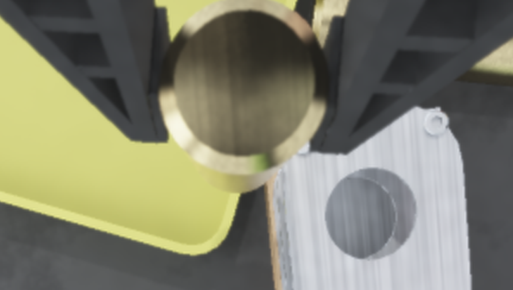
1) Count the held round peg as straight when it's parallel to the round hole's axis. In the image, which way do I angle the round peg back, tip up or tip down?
Tip down
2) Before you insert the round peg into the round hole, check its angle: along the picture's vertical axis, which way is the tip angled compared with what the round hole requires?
Up
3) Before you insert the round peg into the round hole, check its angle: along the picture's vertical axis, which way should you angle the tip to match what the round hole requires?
Down
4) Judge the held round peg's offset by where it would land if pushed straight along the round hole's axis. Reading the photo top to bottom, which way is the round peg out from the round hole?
Toward the top
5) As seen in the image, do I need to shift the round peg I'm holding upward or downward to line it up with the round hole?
downward
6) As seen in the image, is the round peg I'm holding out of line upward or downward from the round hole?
upward
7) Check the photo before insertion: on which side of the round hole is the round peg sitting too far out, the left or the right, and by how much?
The left, 31.0 mm
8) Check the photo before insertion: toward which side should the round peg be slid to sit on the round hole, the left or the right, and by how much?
The right, 31.0 mm
